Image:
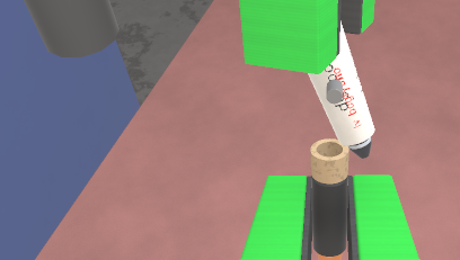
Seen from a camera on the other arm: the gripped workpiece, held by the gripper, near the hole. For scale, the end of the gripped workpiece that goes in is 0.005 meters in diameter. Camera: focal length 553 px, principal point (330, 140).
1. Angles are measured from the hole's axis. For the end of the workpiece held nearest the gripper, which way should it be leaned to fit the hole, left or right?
right

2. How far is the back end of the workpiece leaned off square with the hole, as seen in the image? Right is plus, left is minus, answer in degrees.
-20°

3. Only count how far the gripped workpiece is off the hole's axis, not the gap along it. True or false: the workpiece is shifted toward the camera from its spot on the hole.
True

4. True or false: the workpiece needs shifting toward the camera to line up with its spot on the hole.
False

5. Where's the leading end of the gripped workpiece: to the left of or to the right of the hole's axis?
Right

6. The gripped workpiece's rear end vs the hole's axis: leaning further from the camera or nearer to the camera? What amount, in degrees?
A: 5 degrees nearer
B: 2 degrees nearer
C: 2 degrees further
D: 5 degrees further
D

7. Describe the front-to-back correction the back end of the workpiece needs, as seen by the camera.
Leaning toward the camera

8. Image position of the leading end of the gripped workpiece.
(364, 155)

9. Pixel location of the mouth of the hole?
(329, 149)

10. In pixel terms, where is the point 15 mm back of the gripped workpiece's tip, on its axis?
(341, 94)

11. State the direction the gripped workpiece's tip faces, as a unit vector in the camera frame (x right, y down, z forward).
[0.34, 0.83, 0.44]

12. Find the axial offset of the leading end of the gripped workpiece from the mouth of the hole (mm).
1

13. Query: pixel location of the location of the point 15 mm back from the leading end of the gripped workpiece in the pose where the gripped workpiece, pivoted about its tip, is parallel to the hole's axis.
(367, 93)

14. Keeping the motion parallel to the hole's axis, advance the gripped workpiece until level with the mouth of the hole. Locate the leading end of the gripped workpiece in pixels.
(364, 157)

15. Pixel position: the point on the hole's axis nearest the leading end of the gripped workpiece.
(329, 147)
